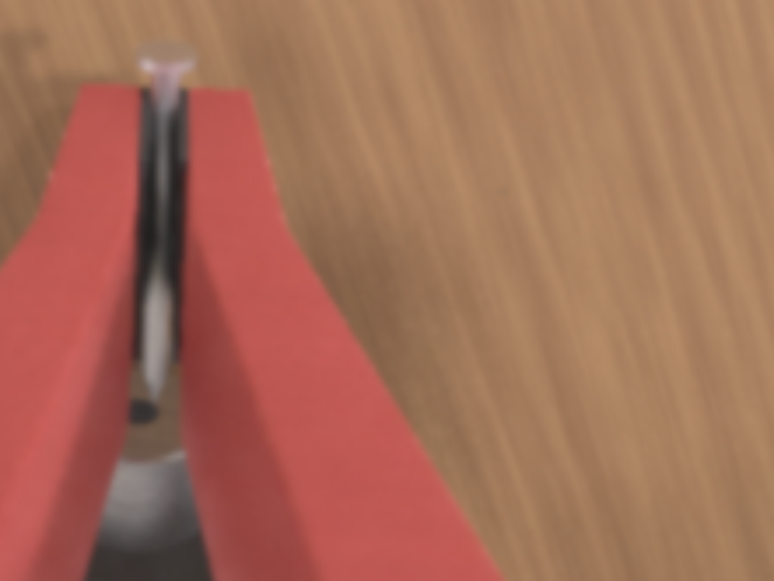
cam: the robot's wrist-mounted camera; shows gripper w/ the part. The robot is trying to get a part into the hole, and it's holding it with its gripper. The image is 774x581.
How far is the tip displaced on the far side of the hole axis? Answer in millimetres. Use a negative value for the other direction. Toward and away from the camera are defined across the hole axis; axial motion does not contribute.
-2.2
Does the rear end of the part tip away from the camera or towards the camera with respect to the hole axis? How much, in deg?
0 degrees
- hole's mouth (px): (137, 411)
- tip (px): (154, 401)
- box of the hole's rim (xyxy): [114, 398, 159, 425]
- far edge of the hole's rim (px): (137, 398)
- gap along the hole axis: 2.9 mm
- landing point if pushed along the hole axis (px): (153, 424)
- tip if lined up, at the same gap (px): (137, 388)
